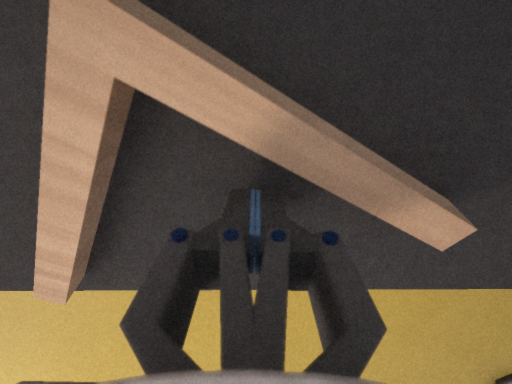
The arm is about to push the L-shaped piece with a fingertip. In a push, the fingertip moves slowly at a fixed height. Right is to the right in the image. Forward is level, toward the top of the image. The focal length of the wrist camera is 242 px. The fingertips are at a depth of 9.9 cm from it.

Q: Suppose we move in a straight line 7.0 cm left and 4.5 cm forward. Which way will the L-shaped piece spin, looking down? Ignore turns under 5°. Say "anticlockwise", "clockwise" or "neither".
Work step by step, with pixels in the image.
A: The push goes from (255, 209) to (20, 92).
In the image, it goes mostly left.
The center of mass is at (185, 179). Projected to the push's height, it's at (187, 174).
The push's line passes through the center of mass.
Pushing left, through the center of mass, slides it with almost no turn.
Answer: neither
